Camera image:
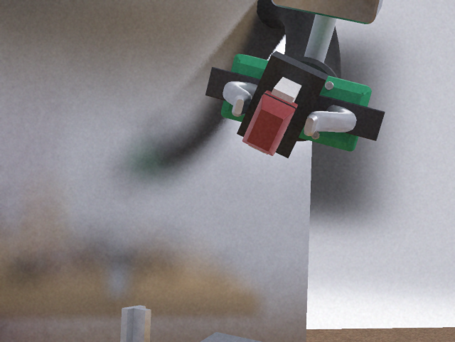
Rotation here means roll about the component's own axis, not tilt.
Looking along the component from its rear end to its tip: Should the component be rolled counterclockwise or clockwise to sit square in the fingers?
Clockwise
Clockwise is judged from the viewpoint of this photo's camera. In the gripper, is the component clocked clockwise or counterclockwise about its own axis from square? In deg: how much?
11° clockwise
